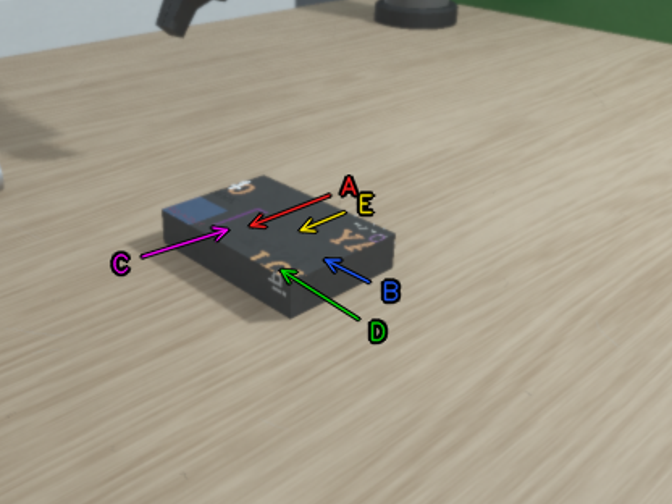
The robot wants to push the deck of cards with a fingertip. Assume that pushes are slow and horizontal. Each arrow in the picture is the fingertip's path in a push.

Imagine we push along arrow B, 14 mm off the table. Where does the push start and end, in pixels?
From [369, 282] to [326, 260]

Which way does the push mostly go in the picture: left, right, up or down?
left

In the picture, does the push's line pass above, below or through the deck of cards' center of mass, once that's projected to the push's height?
Through it

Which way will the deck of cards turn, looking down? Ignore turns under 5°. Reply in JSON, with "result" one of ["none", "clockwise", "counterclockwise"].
{"result": "none"}
